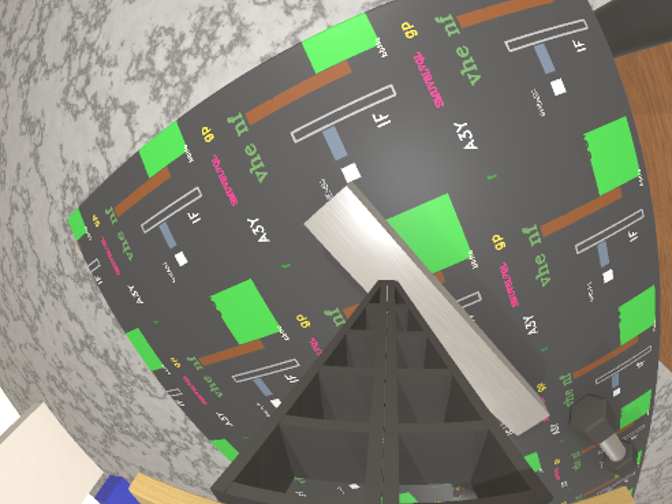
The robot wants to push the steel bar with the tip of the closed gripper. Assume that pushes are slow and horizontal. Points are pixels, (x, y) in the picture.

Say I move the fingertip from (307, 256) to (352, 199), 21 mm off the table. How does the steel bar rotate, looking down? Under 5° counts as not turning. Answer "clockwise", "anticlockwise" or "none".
clockwise
